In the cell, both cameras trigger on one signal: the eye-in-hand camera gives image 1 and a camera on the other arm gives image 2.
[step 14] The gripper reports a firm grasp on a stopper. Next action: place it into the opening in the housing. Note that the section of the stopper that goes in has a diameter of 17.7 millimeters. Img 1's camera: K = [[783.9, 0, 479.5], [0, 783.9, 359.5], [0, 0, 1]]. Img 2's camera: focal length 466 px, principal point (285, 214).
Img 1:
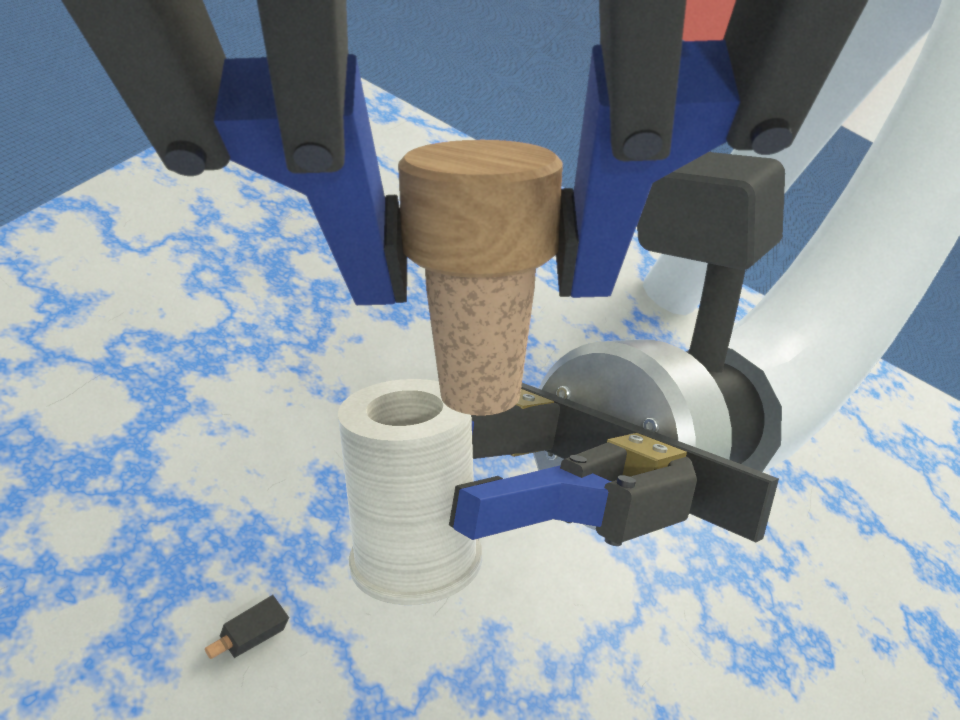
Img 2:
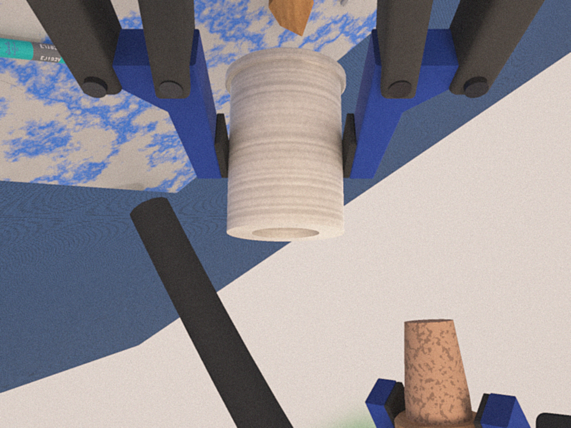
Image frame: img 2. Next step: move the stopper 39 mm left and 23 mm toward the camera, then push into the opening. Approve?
No. Swing the stopper's rear end 3° left, pivoting on its leading end. Then make that move, and push it straight in.
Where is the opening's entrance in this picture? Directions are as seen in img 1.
(404, 407)
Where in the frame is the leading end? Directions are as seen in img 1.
(480, 394)
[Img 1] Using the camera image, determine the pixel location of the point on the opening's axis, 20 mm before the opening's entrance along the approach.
(398, 328)
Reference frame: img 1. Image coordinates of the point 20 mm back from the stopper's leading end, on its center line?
(480, 288)
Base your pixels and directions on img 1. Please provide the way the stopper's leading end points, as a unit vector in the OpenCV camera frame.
[0.00, 0.89, 0.46]
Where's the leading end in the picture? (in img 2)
(428, 320)
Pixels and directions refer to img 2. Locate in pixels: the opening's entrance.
(285, 233)
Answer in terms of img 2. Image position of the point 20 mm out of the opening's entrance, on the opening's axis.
(285, 309)
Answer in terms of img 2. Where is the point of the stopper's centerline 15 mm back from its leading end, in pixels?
(434, 374)
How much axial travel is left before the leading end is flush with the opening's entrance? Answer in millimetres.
23 mm
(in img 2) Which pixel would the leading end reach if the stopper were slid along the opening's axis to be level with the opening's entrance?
(423, 241)
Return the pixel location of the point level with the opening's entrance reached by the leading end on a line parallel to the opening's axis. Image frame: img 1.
(483, 506)
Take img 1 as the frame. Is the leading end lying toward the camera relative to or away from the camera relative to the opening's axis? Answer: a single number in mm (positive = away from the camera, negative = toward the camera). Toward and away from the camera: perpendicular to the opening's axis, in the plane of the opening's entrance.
-42
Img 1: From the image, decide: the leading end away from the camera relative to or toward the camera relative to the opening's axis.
toward
